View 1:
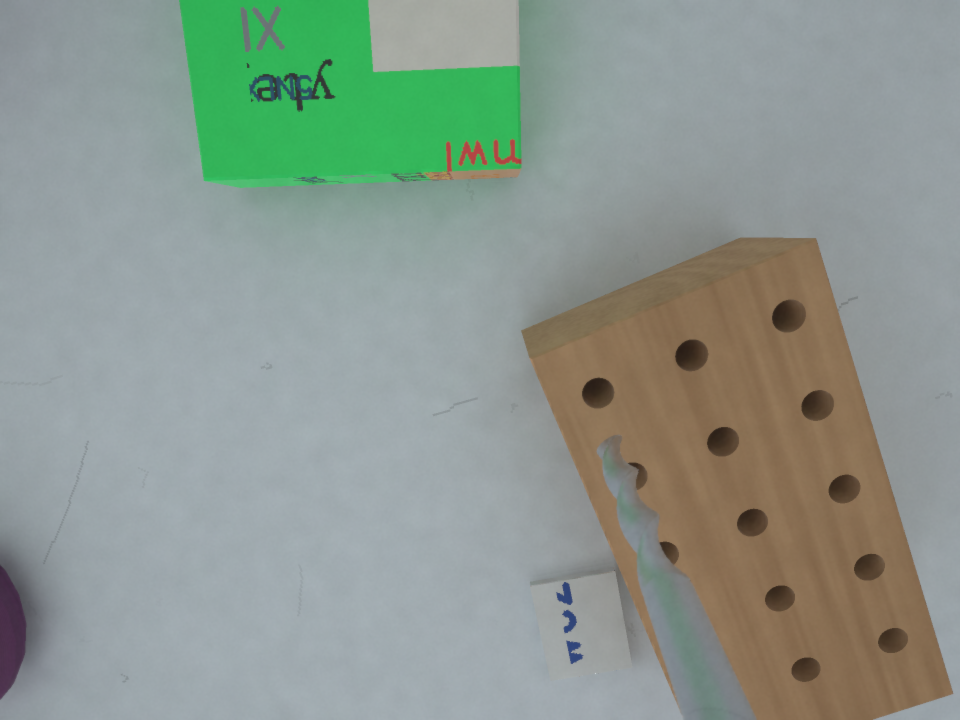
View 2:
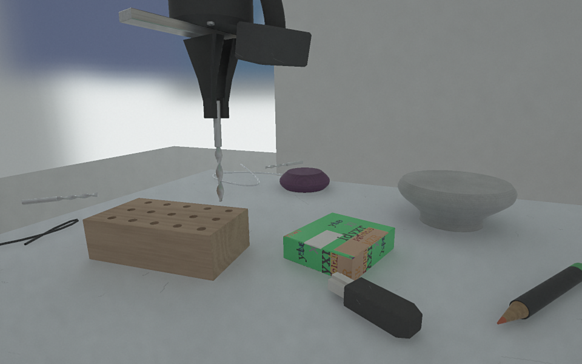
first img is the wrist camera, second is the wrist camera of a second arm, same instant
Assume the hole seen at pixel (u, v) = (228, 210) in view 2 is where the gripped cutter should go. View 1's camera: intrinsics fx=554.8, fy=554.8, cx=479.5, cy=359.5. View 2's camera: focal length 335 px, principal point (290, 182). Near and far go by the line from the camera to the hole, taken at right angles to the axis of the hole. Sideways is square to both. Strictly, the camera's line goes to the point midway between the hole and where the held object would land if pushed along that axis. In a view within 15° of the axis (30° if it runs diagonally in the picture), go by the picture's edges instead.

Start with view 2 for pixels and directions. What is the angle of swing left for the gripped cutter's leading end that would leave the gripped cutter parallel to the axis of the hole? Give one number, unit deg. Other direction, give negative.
-1
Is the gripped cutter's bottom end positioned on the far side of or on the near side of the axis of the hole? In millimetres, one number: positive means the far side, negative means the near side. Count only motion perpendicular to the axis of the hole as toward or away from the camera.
5.9
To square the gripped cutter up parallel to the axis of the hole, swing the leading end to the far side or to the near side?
far side
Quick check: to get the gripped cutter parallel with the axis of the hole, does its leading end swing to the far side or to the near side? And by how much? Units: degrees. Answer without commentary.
far side, 3°
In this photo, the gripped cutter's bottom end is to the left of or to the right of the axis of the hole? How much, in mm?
left, 5.9 mm
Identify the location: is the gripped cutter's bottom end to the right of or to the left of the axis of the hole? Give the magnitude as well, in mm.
left, 5.9 mm
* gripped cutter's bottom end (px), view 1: (609, 444)
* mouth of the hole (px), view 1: (598, 393)
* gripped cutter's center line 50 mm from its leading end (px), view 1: (685, 635)
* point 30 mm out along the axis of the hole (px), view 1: (636, 450)
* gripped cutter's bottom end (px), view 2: (220, 200)
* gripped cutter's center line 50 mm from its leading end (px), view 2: (217, 138)
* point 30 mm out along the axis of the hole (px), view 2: (226, 173)
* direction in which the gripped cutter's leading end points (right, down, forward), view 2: [0.00, 0.98, 0.19]
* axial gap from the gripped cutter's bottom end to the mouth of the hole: 6.9 mm
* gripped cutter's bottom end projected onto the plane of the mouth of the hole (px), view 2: (221, 209)
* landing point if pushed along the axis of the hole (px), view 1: (602, 432)
